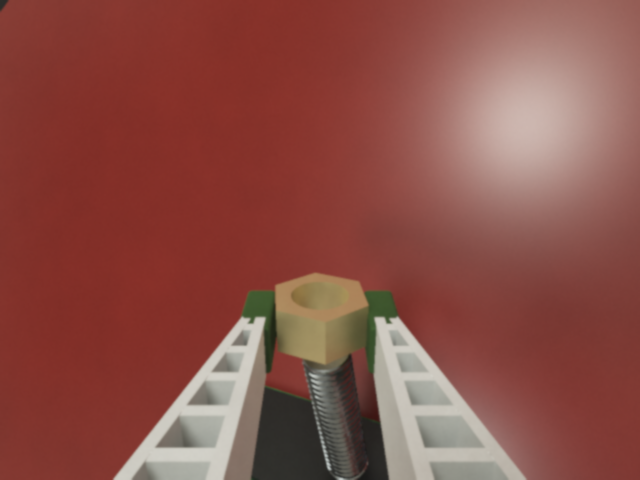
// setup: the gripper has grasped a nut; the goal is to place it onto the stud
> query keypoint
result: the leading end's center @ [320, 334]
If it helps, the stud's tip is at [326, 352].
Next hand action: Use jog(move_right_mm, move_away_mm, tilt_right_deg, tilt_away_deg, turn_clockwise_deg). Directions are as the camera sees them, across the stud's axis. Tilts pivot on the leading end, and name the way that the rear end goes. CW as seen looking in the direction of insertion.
jog(0.8, 0.3, -10, -9, 0)
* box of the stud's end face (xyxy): [303, 335, 349, 370]
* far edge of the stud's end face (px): [322, 336]
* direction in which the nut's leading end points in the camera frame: [0.00, 0.93, 0.37]
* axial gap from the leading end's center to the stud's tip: 7.9 mm
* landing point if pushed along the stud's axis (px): [323, 353]
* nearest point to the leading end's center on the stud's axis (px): [322, 333]
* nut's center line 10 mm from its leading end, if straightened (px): [314, 309]
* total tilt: 13.1 degrees
